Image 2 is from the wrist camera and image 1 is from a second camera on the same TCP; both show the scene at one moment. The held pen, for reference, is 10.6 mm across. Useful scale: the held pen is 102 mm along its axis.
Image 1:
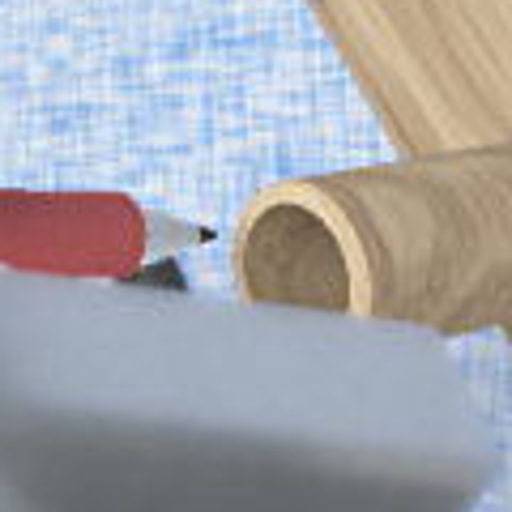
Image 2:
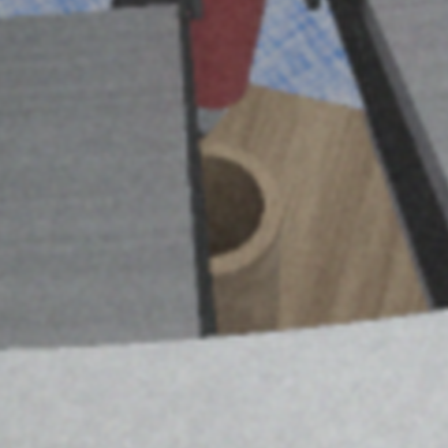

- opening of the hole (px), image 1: (294, 277)
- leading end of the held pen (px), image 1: (215, 234)
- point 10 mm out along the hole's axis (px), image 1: (230, 291)
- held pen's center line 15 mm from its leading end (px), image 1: (119, 235)
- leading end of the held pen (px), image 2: (202, 137)
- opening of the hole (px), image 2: (206, 205)
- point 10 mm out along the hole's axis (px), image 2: (203, 176)
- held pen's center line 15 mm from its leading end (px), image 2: (212, 81)
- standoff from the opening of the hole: 5.2 mm
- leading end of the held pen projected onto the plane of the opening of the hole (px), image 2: (203, 152)
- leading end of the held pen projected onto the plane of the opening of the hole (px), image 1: (247, 228)
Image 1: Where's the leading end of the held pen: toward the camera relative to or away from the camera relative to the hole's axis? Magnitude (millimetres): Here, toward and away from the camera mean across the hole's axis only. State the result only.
6.5 mm away
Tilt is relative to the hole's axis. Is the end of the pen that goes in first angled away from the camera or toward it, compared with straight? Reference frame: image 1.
away
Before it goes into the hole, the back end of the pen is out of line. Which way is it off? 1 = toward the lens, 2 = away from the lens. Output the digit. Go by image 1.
1
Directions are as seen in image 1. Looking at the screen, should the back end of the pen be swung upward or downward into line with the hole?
downward
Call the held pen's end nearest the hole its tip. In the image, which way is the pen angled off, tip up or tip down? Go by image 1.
Tip down
